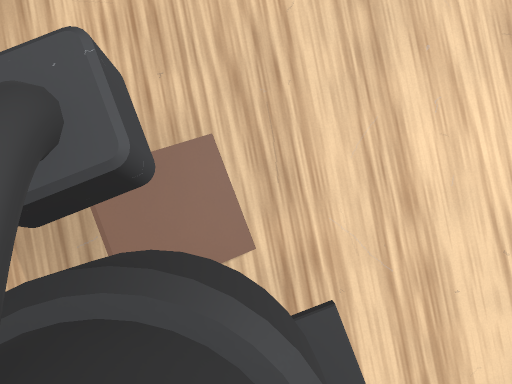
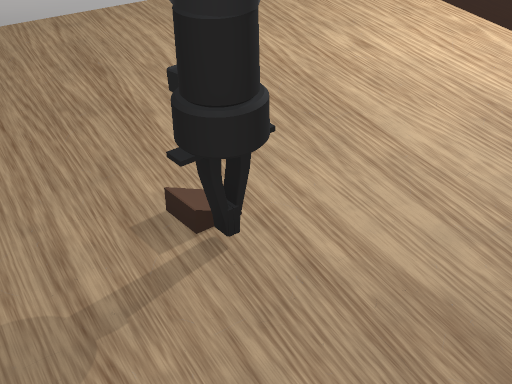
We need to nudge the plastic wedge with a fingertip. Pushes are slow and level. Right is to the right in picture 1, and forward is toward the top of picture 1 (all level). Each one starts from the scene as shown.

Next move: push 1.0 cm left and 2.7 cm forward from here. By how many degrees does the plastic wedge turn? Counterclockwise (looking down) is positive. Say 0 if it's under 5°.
0

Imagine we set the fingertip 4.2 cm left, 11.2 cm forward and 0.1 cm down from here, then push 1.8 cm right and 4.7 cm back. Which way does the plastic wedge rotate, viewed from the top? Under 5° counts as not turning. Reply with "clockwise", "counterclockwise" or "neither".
neither

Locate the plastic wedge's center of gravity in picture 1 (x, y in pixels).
(157, 219)
